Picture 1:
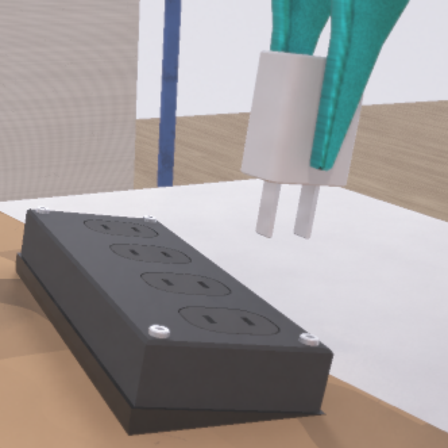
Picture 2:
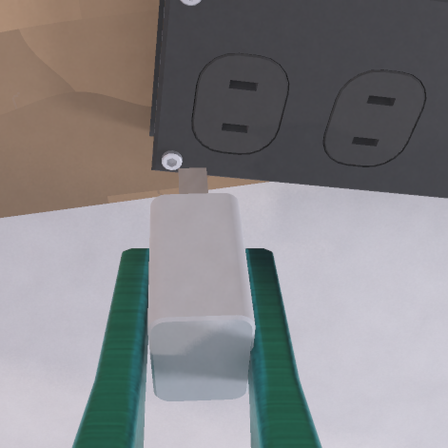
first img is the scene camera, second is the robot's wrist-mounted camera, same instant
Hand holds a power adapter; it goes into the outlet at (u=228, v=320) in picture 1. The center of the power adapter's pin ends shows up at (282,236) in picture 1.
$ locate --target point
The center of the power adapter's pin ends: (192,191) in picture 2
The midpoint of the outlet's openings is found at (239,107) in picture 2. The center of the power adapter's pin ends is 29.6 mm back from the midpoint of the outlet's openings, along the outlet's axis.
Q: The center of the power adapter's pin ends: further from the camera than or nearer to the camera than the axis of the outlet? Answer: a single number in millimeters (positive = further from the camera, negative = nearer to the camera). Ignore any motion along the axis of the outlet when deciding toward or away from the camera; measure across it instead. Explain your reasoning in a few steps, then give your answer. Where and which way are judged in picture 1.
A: Picture 1: leading end at (282,236), outlet at (228,320)
Picture 2: leading end at (192,191), outlet at (239,107)
Let g be the gap along the axis, d the offset away from picture 1's camera, and s the offset to the right in picture 1
s ≈ 10.0 mm
In picture 1 it looks 26.1 mm out along the axis: 0.96 g + 0.28 d = 26.1
In picture 2 it looks -12.5 mm across the axis (right is positive): 0.74 d - 0.67 s = -12.5
Solving: g = 29.5 mm, d = -7.8 mm
=> -7.8
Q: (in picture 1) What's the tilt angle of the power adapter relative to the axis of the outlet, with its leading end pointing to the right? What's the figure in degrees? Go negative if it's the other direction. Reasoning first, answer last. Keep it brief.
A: Leading end at (282,236)
30 mm back along its center line: (301,128)
If it were straight, that would be at (305,128)
The difference has a component of 3.9 px to the left
At about 3.76 px/mm, that's 3.9 / 3.76 = 1.0 mm
Its rear end leans asin(1.0 / 30) = 2° that way, so its leading end points to the right
=> +2
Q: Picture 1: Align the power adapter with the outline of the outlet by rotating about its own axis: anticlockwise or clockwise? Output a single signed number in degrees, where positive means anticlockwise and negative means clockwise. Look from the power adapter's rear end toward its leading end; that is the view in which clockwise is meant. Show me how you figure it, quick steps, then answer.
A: Across its leading end, its midline runs from (261,235) to (303,236)
Matched to the outlet, that would run from (259,234) to (305,237)
So it's rolled about 7° anticlockwise
=> -7
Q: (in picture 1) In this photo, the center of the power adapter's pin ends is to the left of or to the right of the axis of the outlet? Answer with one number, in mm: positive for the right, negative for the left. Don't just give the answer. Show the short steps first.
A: Leading end at (282,236), outlet at (228,320)
Gap along the axis ≈ 29.6 mm
Pushed straight in, it lands at (261,334)
Its miss has a component of 34.5 px to the right
Scale that way ≈ 3.45 px/mm
Offset = 34.5 / 3.45 = 10.0 mm
=> +10.0
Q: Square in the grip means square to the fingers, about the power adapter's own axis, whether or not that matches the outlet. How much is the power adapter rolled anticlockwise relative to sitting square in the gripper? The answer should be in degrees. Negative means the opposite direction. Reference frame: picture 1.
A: 0
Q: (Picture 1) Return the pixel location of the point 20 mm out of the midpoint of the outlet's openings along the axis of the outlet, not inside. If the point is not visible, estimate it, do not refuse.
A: (242,256)
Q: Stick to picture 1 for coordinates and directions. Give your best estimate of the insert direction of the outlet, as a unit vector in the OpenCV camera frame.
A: [-0.14, 0.94, 0.32]
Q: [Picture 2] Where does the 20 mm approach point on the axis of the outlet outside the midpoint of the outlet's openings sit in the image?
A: (243,153)
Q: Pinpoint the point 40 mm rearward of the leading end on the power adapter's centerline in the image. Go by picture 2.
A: (199,325)
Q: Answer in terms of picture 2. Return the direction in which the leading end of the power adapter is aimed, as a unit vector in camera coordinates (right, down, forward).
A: [-0.04, -0.73, 0.68]
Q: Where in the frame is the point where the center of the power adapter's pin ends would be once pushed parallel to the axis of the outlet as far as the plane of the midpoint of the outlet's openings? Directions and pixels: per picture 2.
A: (192,119)
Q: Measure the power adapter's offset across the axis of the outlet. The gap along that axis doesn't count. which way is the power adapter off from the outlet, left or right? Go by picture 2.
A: left
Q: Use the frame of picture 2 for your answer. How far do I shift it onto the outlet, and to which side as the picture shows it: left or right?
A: 12.4 mm to the right
